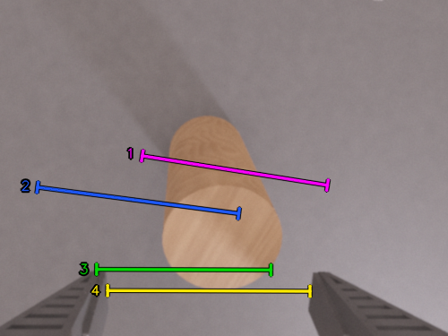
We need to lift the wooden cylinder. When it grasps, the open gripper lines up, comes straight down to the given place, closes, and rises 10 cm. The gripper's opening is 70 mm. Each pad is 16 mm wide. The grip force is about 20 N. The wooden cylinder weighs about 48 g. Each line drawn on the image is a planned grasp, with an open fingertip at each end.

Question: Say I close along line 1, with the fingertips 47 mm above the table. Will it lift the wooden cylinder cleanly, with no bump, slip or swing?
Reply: Yes.
